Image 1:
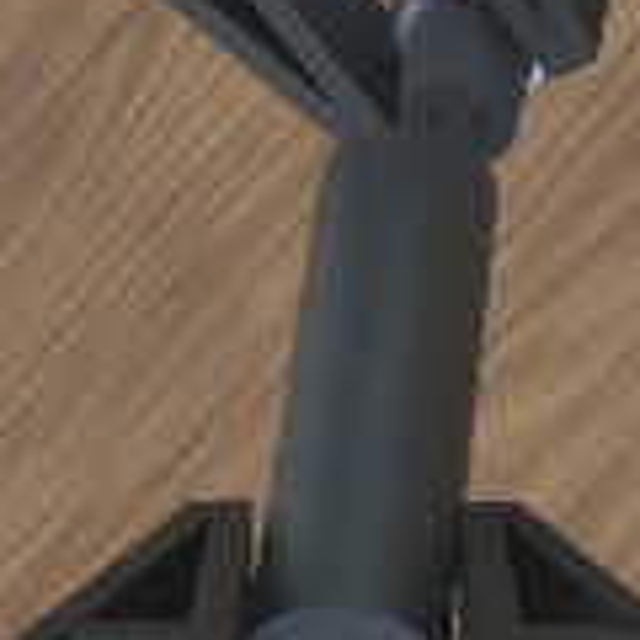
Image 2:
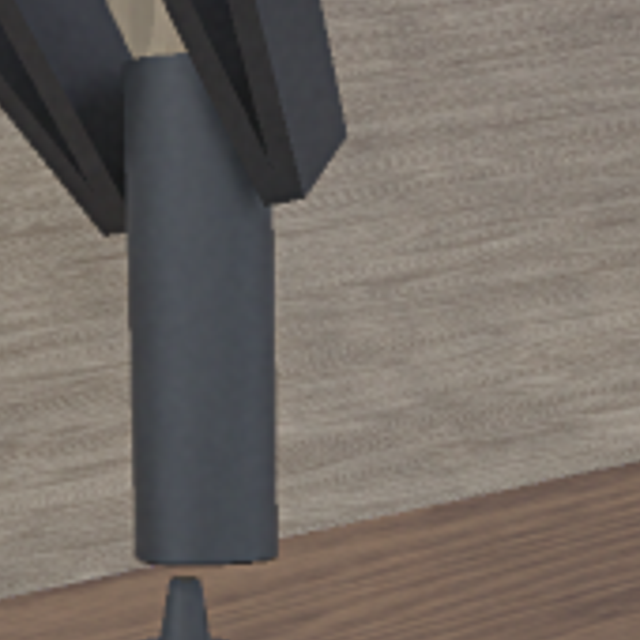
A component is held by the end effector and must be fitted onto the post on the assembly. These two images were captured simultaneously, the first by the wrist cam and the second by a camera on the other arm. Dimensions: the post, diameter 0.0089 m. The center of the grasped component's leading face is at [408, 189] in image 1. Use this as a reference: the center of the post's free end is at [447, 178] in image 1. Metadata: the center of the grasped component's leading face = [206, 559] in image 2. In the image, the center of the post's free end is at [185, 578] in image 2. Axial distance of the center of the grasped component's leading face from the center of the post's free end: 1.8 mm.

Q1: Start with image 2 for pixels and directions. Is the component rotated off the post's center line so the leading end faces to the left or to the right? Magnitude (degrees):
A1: right, 1°
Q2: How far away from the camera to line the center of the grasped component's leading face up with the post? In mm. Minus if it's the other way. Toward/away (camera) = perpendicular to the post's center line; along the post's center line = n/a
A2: 2
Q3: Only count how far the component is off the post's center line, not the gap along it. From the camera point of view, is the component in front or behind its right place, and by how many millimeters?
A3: In front, 2 mm
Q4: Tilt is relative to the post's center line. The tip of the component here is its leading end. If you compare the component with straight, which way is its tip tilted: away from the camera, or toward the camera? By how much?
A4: Toward the camera, 3 degrees
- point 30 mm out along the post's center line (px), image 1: [382, 518]
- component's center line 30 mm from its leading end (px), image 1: [361, 543]
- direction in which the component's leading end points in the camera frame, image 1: [0.09, -0.76, 0.64]
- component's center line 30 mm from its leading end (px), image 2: [199, 186]
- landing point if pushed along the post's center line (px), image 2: [206, 581]
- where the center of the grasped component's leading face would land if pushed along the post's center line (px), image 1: [412, 171]
